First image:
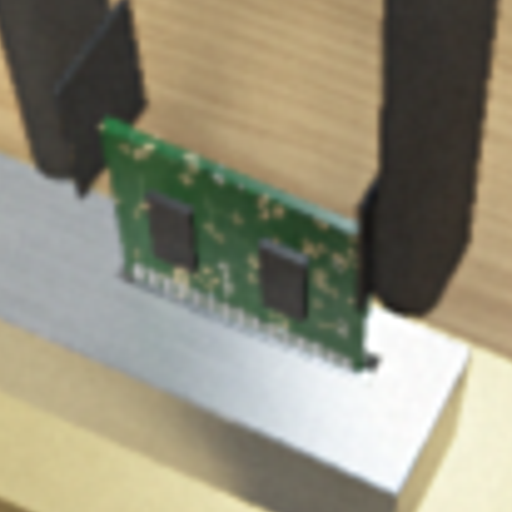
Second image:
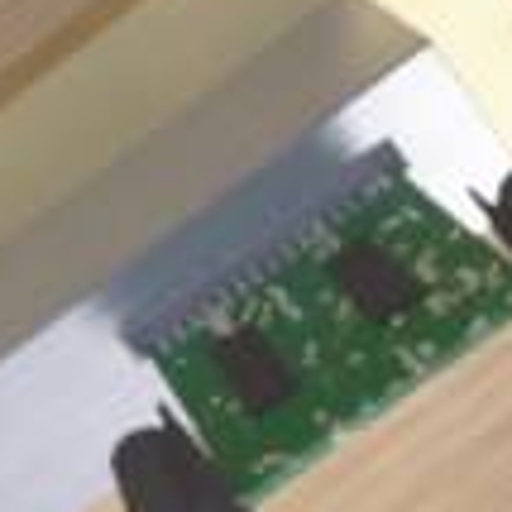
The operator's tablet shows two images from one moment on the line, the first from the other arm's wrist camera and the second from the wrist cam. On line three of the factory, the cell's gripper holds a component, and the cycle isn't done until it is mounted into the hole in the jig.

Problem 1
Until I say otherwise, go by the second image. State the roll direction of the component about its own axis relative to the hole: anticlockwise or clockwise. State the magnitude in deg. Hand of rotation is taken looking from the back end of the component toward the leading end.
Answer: 0°
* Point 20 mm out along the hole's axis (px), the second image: (320, 329)
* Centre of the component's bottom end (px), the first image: (244, 320)
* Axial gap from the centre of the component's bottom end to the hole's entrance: 0.7 mm
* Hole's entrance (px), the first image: (248, 315)
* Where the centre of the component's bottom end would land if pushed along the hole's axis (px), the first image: (244, 322)
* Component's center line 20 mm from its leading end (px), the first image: (240, 239)
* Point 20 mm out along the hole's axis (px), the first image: (241, 229)
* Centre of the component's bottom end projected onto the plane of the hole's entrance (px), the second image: (268, 259)
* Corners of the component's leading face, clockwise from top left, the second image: (143, 347), (391, 162), (399, 173), (151, 358)
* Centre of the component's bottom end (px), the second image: (269, 261)
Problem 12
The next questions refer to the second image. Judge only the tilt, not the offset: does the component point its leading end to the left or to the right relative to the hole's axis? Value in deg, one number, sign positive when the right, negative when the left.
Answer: -2
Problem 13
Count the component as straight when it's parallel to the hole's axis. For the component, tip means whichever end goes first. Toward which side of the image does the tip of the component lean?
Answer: Left
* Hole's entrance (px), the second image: (261, 251)
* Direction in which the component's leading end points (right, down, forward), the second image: [-0.07, -0.32, 0.95]
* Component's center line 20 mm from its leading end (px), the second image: (338, 339)
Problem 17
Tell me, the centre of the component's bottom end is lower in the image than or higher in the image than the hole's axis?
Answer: Lower
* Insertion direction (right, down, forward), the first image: [-0.03, 0.31, 0.95]
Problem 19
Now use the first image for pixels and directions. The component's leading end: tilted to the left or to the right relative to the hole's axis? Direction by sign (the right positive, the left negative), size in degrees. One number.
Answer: -1
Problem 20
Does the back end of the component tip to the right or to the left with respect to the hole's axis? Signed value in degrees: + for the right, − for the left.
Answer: 1
